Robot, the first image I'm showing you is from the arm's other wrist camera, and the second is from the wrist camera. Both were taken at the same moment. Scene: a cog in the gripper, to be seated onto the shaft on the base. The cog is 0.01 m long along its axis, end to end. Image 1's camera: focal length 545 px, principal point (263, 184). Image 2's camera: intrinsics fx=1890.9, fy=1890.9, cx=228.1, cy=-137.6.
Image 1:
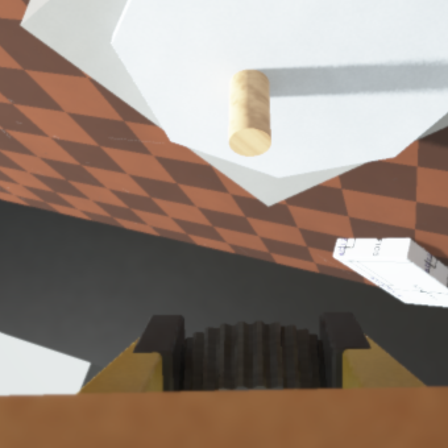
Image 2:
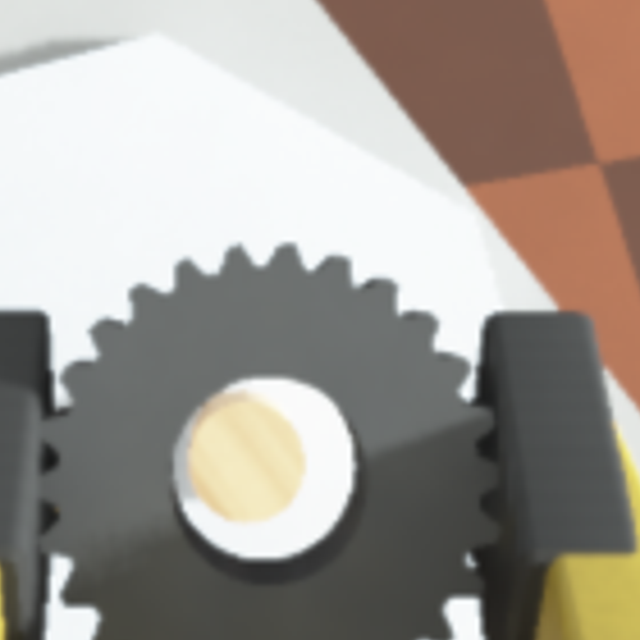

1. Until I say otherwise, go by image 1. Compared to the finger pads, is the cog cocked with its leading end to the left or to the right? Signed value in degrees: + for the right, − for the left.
0

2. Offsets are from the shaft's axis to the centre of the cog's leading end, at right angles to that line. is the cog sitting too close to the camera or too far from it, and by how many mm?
too far from the camera, 3.9 mm

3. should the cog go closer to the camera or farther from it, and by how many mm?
closer to the camera, 3.9 mm

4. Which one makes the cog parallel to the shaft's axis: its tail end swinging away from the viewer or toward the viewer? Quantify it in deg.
0°
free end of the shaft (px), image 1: (250, 143)
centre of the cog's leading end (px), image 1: (252, 348)
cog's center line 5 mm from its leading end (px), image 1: (252, 377)
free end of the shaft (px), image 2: (247, 462)
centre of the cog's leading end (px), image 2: (263, 463)
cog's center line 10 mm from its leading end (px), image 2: (268, 480)
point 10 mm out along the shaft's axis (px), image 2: (250, 475)
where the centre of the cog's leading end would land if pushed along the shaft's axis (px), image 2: (247, 412)
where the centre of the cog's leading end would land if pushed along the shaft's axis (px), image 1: (250, 154)

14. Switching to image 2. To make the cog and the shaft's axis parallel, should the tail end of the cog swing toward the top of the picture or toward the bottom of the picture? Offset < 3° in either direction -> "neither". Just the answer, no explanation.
neither
